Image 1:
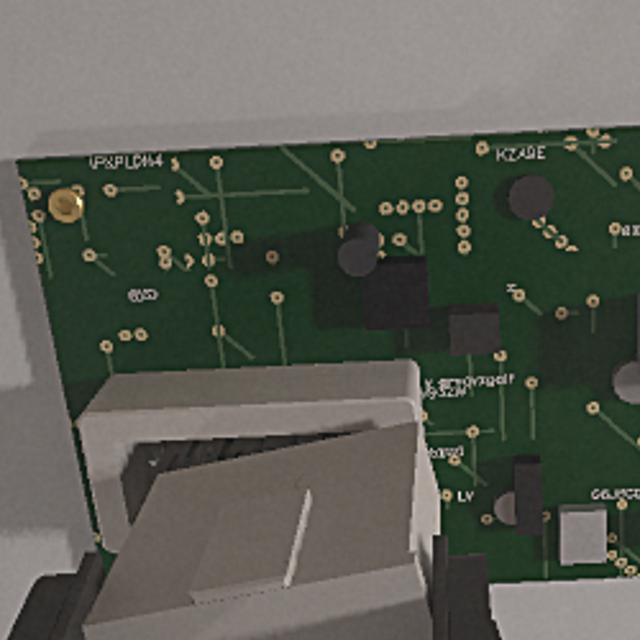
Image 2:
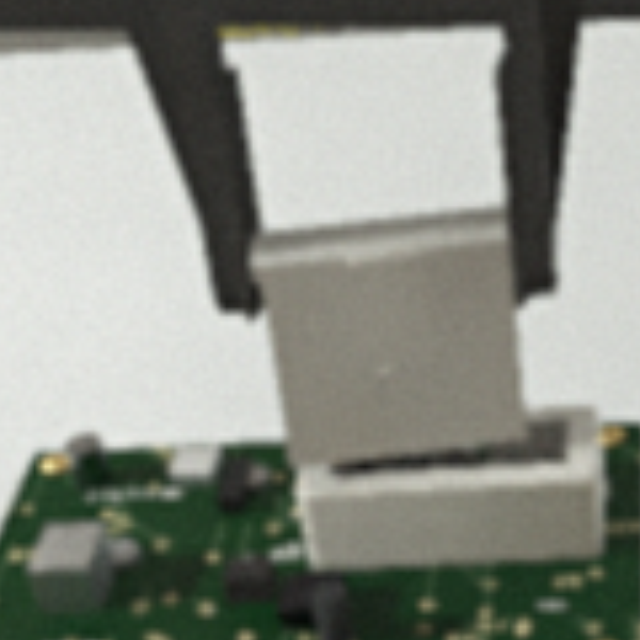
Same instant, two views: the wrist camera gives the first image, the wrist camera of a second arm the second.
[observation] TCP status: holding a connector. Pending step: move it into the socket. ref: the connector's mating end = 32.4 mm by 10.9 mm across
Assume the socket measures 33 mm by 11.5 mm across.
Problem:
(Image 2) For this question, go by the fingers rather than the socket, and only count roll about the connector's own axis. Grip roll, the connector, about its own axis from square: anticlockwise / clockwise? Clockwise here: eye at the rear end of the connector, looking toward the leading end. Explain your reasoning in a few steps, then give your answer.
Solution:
Across its leading end, its midline runs from (289, 450) to (522, 422)
Square in the fingers, that would run from (291, 440) to (523, 432)
So it's rolled about 10° anticlockwise
Final answer: Anticlockwise
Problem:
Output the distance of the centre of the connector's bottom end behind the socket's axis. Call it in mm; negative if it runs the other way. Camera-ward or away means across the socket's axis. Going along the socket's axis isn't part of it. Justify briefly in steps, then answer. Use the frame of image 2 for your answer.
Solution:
Image 2: leading end at (406, 436), socket at (450, 446)
Image 1: leading end at (300, 484), socket at (254, 478)
Let g be the gap along the axis, d the offset away from image 2's camera, and s the offset to the right in image 2
s ≈ -5.8 mm
In image 2 it looks 2.3 mm out along the axis: 0.84 g + 0.54 d + 0.01 s = 2.3
In image 1 it looks 5.4 mm across the axis (right is positive): 0.55 d - 0.84 s = 5.4
Solving: g = 2.2 mm, d = 1.0 mm
Final answer: 1.0
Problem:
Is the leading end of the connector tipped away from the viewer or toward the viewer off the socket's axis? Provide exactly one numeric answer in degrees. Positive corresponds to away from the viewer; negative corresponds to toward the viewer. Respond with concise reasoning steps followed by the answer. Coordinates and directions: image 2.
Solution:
Leading end at (406, 436)
20 mm back along its center line: (390, 304)
If it were straight, that would be at (386, 308)
The difference has a component of 3.8 px away from the viewer
At about 3.58 px/mm, that's 3.8 / 3.58 = 1.1 mm
Its rear end leans asin(1.1 / 20) = 3° that way, so its leading end points toward the viewer
Final answer: -3
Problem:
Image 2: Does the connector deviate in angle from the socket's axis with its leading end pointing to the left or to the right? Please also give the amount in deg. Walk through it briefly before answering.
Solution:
Leading end at (406, 436)
20 mm back along its center line: (390, 304)
If it were straight, that would be at (386, 308)
The difference has a component of 4.4 px to the right
At about 7.57 px/mm, that's 4.4 / 7.57 = 0.6 mm
Its rear end leans asin(0.6 / 20) = 2° that way, so its leading end points to the left
Final answer: Left, 2°
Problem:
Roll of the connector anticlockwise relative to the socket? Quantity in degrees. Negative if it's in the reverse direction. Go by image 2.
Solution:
10
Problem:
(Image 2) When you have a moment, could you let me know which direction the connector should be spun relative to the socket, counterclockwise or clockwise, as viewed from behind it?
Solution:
Clockwise
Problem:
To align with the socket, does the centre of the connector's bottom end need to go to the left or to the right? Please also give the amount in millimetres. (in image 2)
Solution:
Right, 5.8 mm
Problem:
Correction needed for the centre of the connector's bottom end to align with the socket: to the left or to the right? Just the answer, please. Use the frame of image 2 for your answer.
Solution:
Right
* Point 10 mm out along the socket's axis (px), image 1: (241, 518)
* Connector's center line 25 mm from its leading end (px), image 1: (267, 612)
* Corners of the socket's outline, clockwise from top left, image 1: (113, 443), (385, 429), (392, 513), (129, 525)
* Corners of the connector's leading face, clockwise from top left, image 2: (288, 431), (517, 403), (527, 440), (290, 470)
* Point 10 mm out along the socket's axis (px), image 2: (441, 385)
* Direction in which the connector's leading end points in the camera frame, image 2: [0.05, 0.83, 0.56]
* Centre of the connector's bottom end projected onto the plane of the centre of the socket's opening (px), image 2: (408, 448)
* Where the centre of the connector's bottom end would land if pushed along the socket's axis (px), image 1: (302, 477)
